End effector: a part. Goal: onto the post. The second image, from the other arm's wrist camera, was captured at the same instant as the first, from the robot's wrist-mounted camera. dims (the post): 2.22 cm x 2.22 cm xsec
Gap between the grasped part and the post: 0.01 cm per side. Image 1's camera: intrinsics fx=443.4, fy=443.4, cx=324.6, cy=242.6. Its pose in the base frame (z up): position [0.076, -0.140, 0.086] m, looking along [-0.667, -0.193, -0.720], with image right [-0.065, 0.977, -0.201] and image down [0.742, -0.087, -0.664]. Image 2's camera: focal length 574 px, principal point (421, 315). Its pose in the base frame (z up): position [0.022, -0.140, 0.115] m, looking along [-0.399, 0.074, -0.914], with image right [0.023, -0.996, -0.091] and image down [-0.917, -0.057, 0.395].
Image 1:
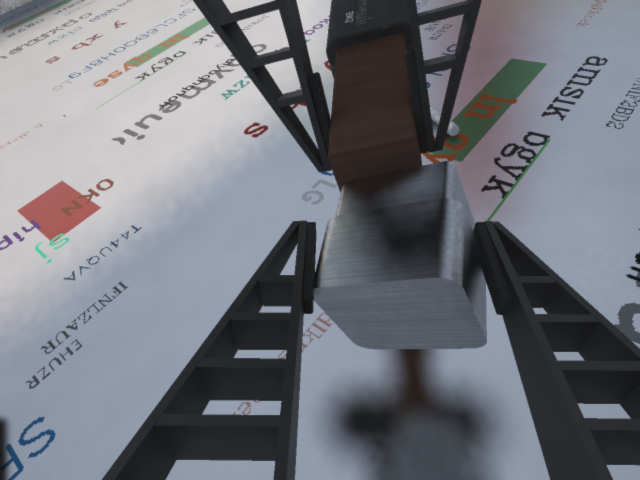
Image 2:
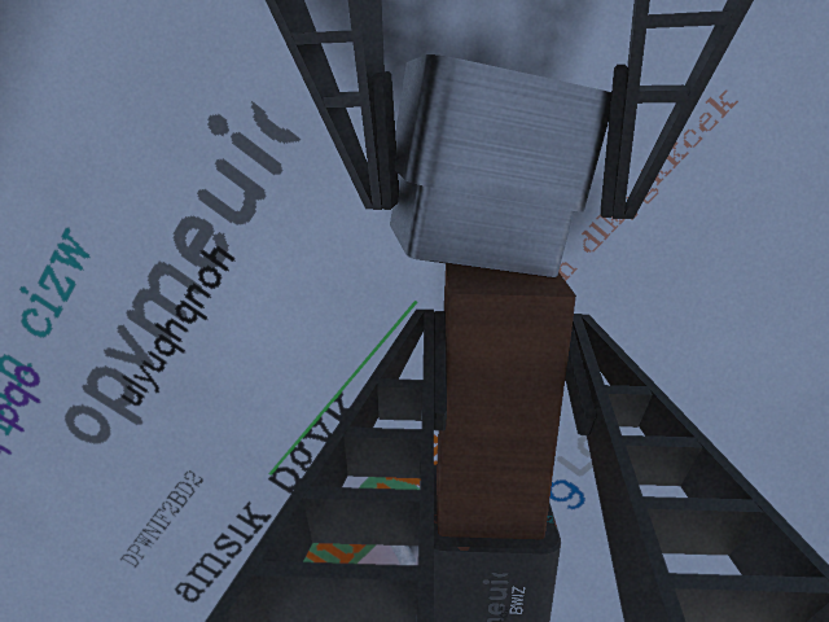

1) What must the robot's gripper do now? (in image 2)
Swing the part's back end 8.5° to the left and 2.8° toward the viewer, pivoting on its leading end. Roll it 10.0° clockwise, as seen from its back end. Move the part 7.9 mm to the right and 9.4 mm toward the viewer. Then guide it straight on.
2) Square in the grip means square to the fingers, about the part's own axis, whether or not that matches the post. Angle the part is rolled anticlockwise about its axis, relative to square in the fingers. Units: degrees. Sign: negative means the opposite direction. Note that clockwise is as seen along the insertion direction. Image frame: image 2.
26.1
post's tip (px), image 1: (379, 179)
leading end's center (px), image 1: (411, 208)
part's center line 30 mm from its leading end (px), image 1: (400, 306)
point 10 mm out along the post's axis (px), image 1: (379, 207)
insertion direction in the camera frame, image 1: [0.06, -0.77, 0.63]
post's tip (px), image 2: (505, 276)
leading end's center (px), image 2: (466, 249)
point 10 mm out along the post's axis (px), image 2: (509, 224)
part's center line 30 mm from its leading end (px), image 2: (499, 96)
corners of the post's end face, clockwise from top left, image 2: (445, 259), (551, 262), (577, 297), (449, 293)
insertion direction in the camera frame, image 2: [-0.03, 0.93, 0.35]
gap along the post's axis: 2.5 mm
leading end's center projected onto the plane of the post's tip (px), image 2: (466, 261)
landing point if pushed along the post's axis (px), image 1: (410, 202)
